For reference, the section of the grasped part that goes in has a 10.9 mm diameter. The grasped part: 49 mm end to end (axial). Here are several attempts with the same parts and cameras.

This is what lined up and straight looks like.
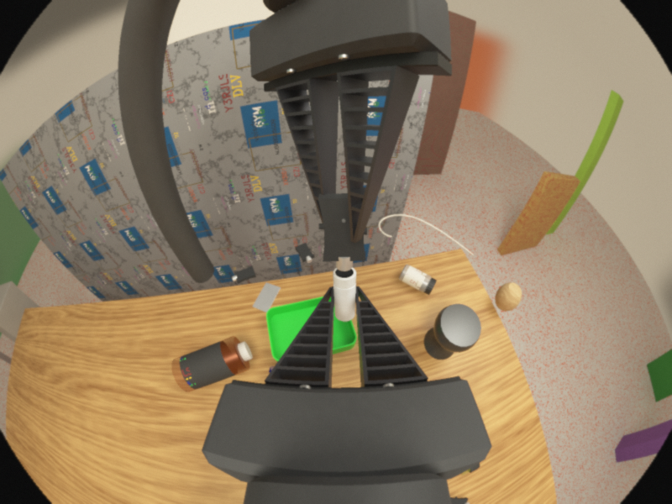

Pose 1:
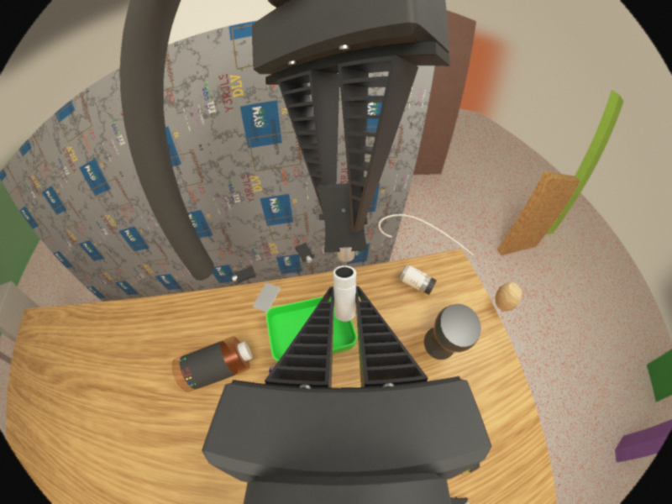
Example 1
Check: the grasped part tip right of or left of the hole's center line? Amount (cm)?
Right, 0.1 cm
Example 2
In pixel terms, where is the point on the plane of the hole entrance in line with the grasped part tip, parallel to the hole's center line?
[346, 269]
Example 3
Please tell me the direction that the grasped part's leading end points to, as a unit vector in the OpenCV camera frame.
[0.07, 0.84, 0.54]
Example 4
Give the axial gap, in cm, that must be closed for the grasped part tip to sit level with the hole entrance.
1.0 cm

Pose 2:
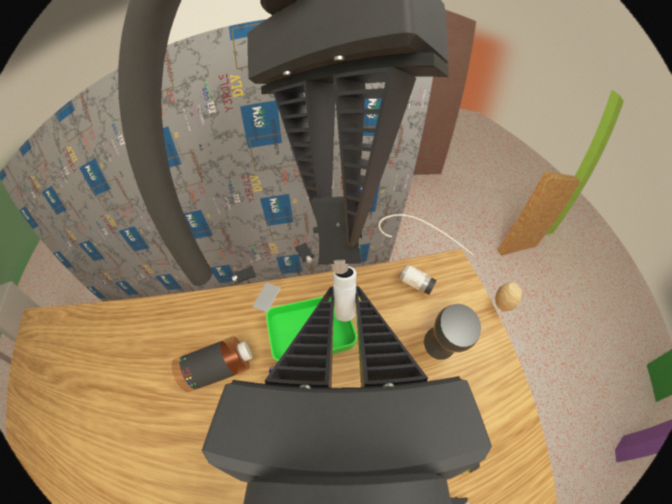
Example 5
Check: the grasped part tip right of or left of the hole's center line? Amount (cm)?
Left, 0.3 cm
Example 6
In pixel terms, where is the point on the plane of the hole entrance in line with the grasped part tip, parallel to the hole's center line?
[340, 273]
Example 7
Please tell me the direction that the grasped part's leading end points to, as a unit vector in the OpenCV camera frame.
[0.04, 0.82, 0.57]
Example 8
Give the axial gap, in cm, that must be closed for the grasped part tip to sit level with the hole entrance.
0.4 cm

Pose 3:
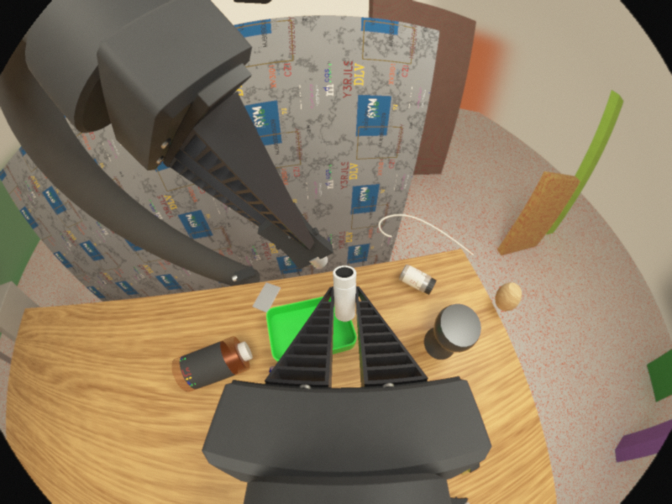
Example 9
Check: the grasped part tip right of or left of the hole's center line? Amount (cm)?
Left, 1.5 cm
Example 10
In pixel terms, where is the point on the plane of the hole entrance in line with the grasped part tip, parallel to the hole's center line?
[321, 265]
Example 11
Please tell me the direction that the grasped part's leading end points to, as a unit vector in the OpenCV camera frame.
[0.51, 0.55, 0.66]
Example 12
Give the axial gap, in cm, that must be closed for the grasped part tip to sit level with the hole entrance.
0.3 cm

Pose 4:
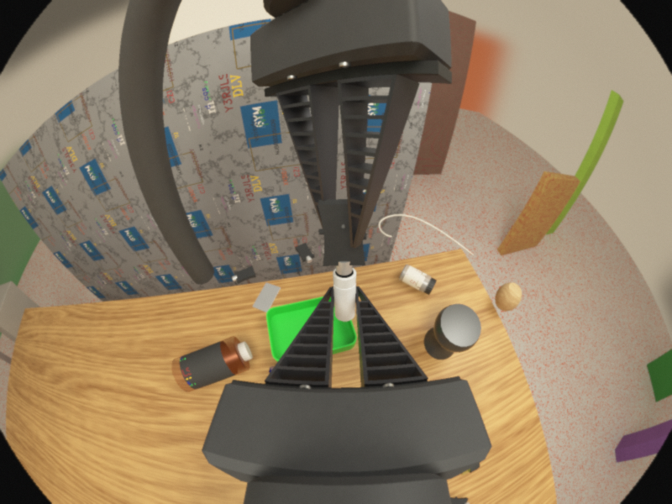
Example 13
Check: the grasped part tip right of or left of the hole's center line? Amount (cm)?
0.0 cm
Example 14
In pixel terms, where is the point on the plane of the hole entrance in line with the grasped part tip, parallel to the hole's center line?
[344, 272]
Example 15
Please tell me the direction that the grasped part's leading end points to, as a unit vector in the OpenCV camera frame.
[0.04, 0.84, 0.54]
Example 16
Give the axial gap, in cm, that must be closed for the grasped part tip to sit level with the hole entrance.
0.1 cm

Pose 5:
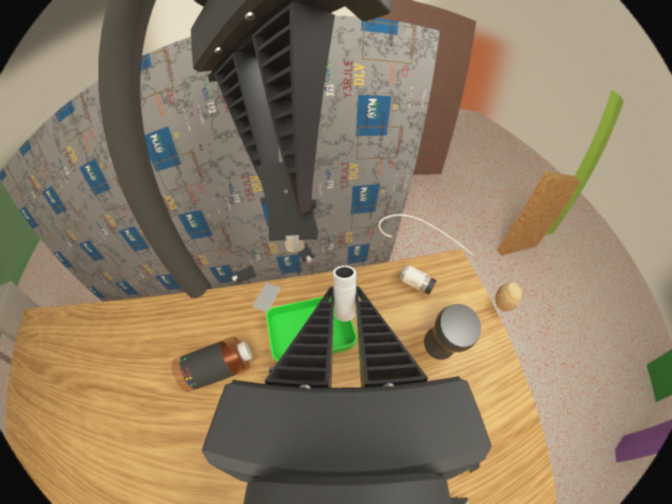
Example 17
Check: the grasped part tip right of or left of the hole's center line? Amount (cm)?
Left, 2.9 cm
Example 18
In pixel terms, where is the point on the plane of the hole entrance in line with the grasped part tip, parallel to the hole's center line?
[300, 283]
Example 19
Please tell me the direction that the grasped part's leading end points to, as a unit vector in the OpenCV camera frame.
[0.03, 0.84, 0.54]
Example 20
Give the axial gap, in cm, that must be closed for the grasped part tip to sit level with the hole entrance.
2.7 cm

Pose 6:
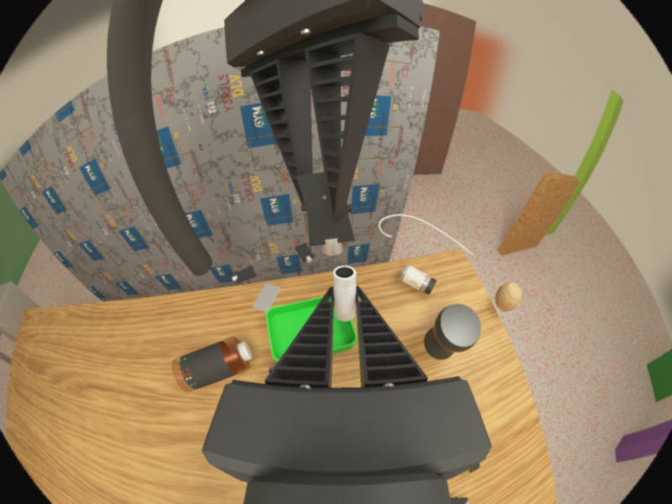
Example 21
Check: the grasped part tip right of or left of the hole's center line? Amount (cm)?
Left, 0.6 cm
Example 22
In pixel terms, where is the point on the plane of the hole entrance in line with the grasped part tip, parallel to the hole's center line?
[334, 275]
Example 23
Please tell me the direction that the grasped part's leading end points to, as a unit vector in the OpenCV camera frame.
[0.14, 0.91, 0.40]
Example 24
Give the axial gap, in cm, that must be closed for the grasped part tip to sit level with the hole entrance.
1.9 cm

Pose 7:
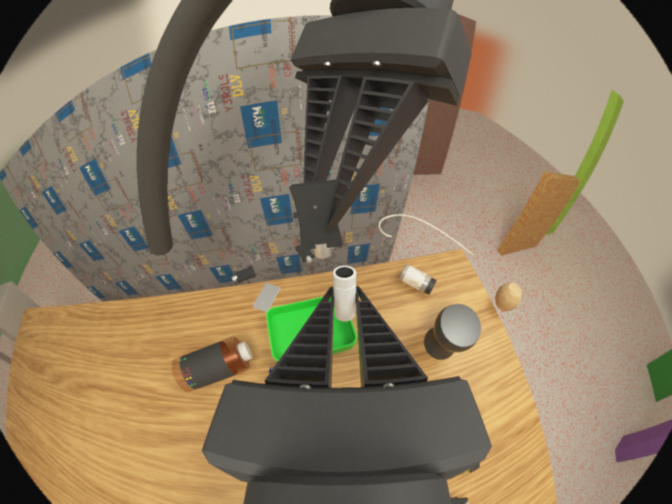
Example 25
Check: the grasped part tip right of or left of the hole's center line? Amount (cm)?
Left, 1.4 cm
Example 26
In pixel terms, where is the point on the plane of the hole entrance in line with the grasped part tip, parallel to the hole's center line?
[324, 267]
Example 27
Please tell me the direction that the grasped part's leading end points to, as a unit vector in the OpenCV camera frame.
[0.10, 0.86, 0.49]
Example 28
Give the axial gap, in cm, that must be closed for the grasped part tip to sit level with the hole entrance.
1.1 cm
